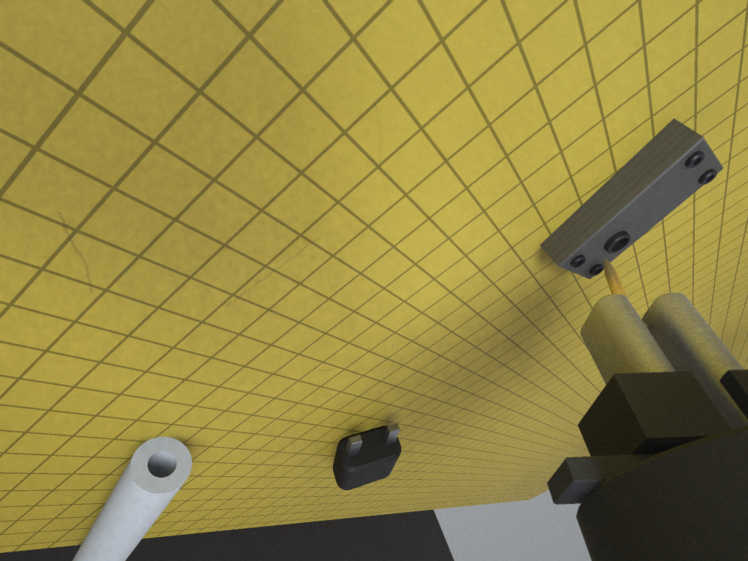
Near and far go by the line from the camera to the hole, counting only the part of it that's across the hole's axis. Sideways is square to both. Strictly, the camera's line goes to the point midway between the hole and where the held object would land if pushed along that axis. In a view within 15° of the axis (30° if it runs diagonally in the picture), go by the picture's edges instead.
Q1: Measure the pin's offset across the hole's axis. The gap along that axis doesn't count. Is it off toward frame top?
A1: No
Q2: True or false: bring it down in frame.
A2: False
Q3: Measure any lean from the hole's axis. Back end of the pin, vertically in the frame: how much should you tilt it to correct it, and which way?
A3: 18°, up
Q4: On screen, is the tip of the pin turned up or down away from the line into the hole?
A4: up
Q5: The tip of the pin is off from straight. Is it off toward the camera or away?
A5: away
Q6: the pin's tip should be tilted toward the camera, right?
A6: yes
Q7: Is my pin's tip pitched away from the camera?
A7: Yes.
